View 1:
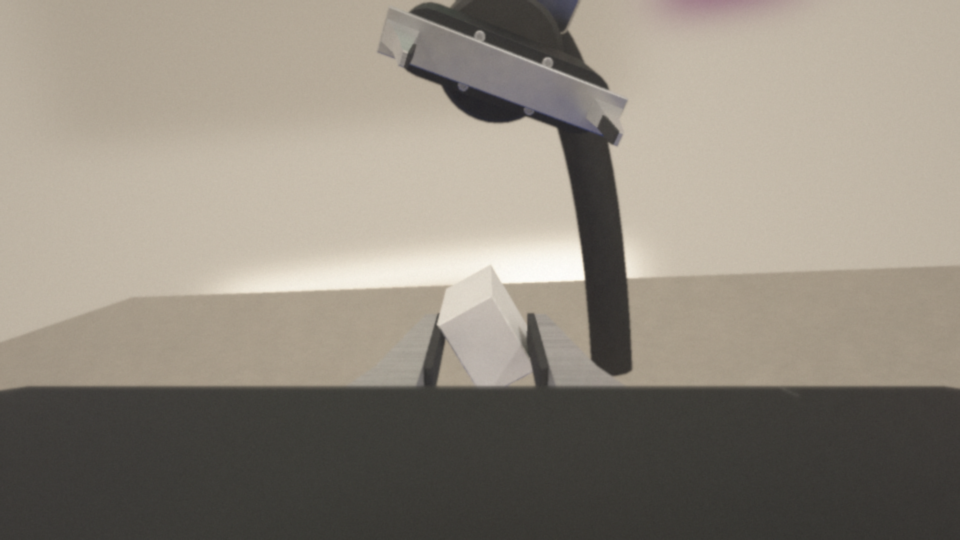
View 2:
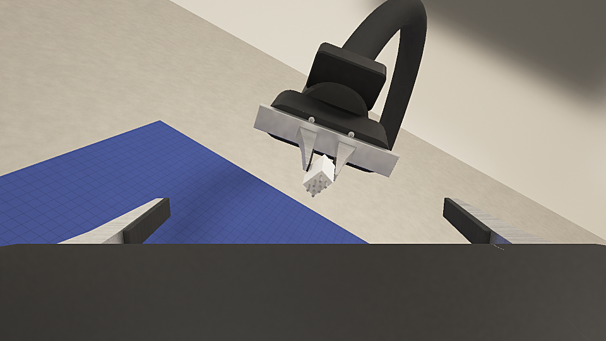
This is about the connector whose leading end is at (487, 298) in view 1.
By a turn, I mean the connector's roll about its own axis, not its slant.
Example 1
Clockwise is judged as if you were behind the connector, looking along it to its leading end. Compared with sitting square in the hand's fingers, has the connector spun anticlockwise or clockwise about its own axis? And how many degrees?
30 degrees anticlockwise
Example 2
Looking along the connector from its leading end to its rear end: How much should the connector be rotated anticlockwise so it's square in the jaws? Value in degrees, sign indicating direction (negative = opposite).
30
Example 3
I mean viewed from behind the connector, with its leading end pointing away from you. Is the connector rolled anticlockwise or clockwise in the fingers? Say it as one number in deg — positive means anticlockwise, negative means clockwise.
30
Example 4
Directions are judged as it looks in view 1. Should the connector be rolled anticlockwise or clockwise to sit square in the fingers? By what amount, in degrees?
30 degrees clockwise
